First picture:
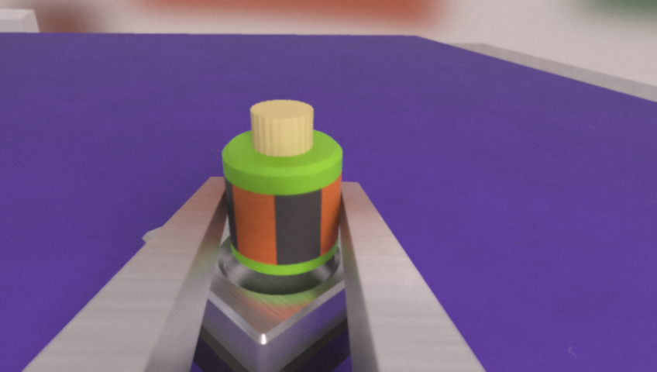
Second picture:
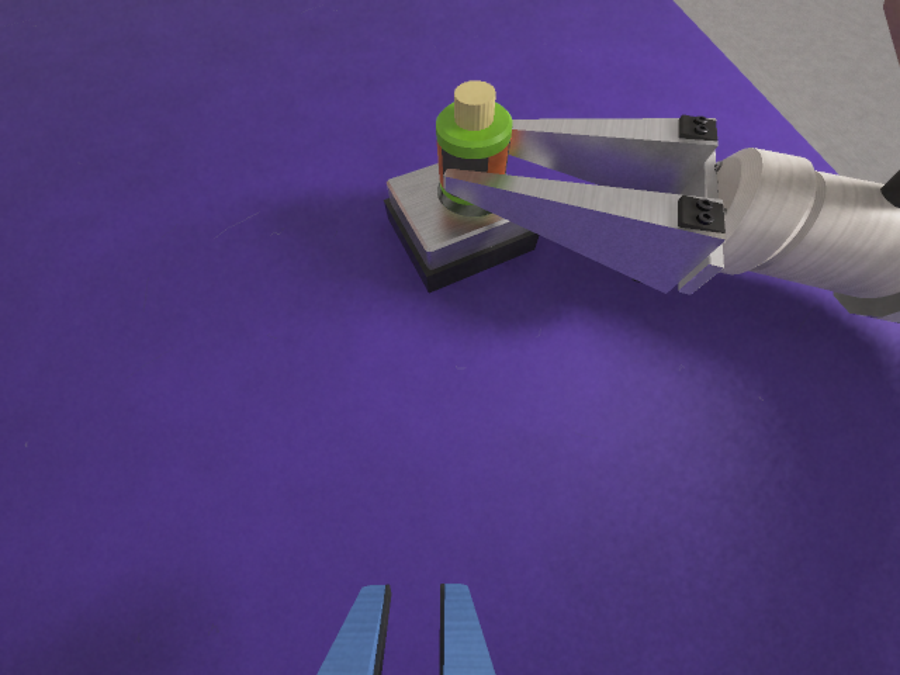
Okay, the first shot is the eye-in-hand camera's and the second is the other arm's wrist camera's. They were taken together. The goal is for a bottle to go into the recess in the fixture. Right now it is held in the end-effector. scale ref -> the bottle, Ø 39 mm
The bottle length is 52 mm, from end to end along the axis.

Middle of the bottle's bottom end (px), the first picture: (285, 244)
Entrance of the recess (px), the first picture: (280, 252)
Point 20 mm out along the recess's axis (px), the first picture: (280, 206)
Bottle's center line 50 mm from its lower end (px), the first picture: (282, 113)
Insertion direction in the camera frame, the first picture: [-0.07, 0.88, 0.46]
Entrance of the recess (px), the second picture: (473, 190)
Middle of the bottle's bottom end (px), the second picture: (471, 184)
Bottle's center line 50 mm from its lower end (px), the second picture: (474, 96)
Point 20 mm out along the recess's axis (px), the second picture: (474, 160)
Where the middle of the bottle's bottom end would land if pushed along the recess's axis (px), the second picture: (471, 187)
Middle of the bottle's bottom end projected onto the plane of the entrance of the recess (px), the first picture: (285, 250)
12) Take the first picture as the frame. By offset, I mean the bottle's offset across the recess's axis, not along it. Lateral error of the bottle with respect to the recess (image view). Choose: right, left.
Right
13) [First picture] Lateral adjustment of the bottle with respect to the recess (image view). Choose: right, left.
Left
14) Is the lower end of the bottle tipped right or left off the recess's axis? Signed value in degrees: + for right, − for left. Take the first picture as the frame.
+2
